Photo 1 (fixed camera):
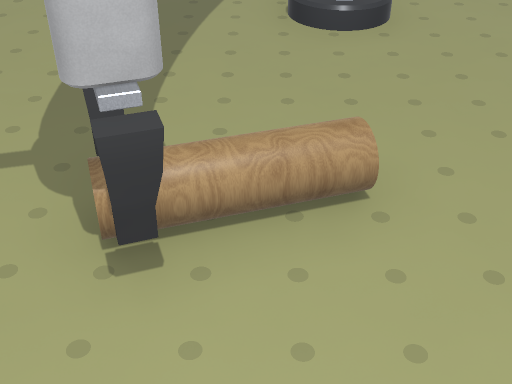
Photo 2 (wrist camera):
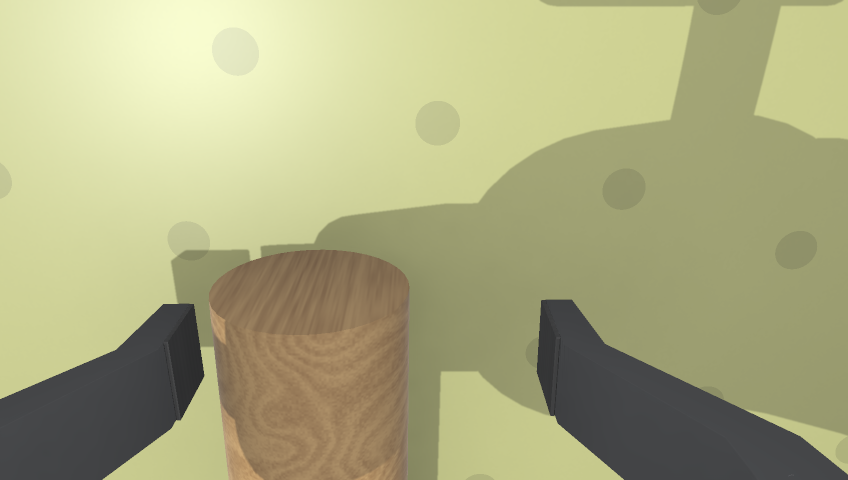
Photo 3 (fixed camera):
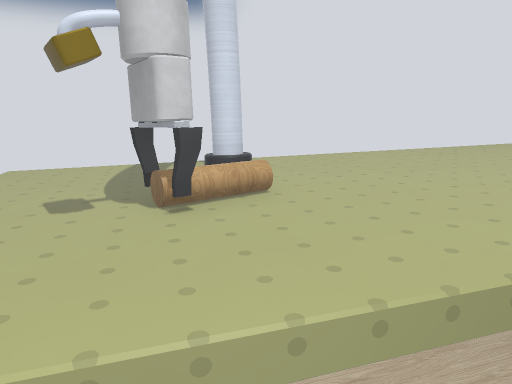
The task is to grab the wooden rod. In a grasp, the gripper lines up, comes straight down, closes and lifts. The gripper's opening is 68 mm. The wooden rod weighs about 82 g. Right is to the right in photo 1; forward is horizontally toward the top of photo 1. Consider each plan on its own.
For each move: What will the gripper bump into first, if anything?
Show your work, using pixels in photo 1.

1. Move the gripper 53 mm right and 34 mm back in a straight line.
Path of the gripper's tip: (123, 189) to (236, 235)
Height above the table: 14 mm to 14 mm
After 35 mm, a finger hits the wooden rod at (149, 168).
Answer: The wooden rod

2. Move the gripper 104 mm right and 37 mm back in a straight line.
Path of the gripper's tip: (123, 189) to (357, 240)
Height above the table: 14 mm to 14 mm
After 43 mm, a finger hits the wooden rod at (173, 164).
Answer: The wooden rod

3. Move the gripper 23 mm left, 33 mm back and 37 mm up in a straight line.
Path of the gripper's tip: (123, 189) to (36, 159)
Height above the table: 14 mm to 51 mm
Nothing is in the way.
Answer: Nothing

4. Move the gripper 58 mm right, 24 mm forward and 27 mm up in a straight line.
Path of the gripper's tip: (123, 189) to (247, 113)
Height above the table: 14 mm to 41 mm
Nothing is in the way.
Answer: Nothing

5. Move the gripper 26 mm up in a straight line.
Path of the gripper's tip: (123, 189) to (116, 140)
Height above the table: 14 mm to 40 mm
Nothing is in the way.
Answer: Nothing
